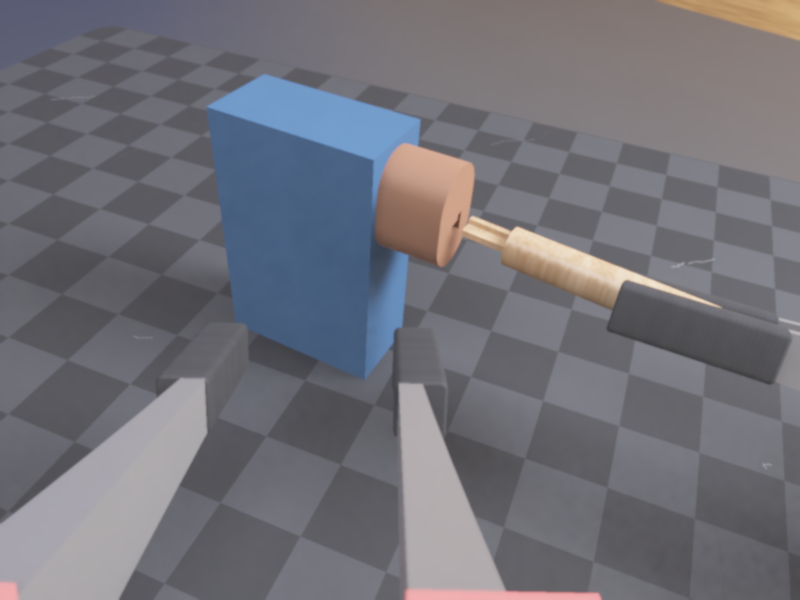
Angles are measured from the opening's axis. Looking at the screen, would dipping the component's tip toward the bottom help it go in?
Yes
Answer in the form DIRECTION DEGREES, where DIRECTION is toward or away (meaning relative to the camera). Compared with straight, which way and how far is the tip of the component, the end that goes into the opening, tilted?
away 3
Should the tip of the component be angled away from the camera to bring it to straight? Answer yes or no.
no
